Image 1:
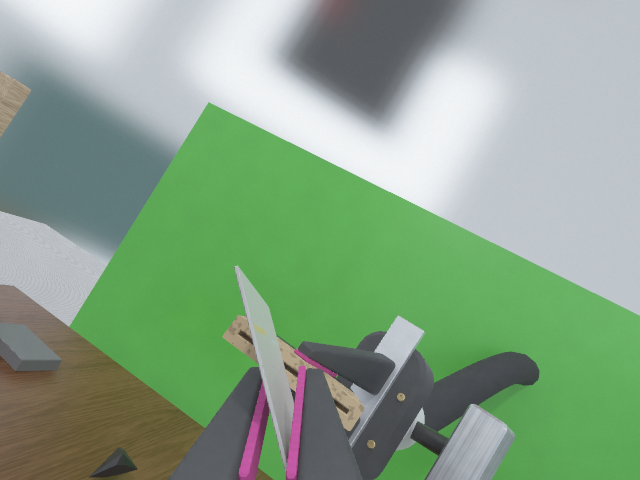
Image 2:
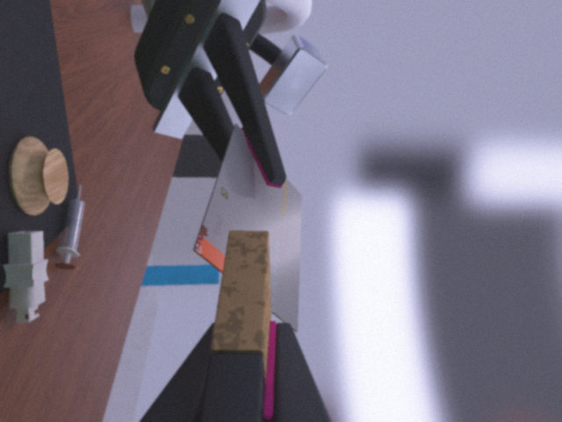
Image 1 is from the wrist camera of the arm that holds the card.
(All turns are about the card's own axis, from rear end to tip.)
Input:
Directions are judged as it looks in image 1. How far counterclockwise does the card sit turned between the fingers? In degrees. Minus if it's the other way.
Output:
17.8
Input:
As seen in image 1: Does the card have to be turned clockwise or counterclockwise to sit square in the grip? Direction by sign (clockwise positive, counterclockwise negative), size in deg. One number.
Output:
17.8
